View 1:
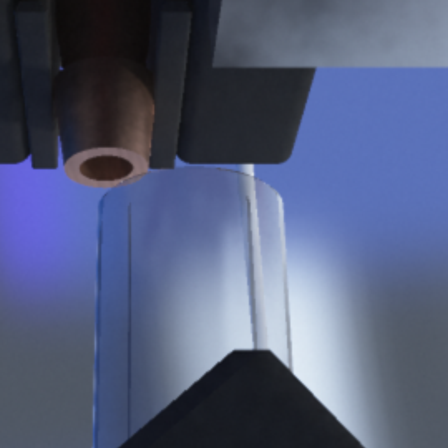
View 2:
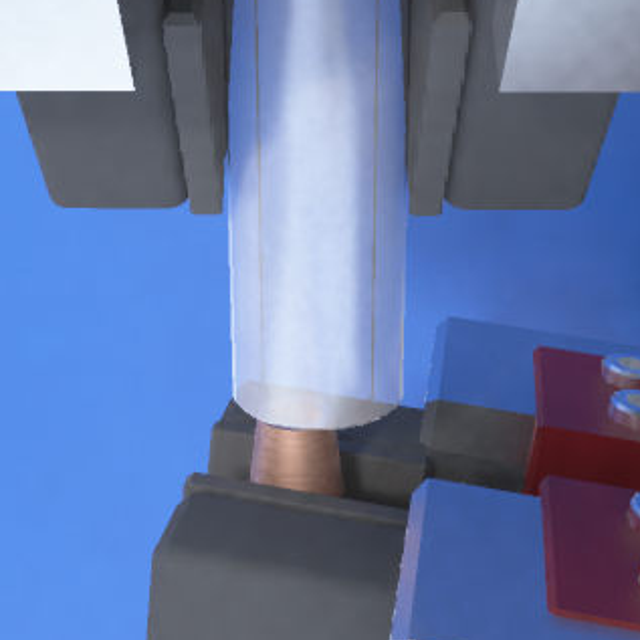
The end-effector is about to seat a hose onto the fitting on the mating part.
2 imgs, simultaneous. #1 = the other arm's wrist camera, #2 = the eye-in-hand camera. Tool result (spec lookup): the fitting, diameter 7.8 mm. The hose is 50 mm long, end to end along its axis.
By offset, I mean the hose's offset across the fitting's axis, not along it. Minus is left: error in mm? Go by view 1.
6 mm
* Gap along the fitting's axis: 4 mm
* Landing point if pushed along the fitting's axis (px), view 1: (186, 149)
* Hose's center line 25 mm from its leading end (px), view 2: (316, 55)
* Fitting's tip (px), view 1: (106, 168)

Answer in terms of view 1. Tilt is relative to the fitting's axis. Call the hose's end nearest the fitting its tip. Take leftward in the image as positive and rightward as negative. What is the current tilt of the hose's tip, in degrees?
-2°
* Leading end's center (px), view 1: (189, 207)
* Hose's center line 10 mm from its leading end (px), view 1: (192, 348)
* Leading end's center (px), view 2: (317, 394)

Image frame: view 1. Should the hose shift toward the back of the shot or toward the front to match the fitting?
Toward the back
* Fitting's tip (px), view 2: (295, 412)
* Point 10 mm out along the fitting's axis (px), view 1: (108, 297)
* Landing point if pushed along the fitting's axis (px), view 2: (317, 448)
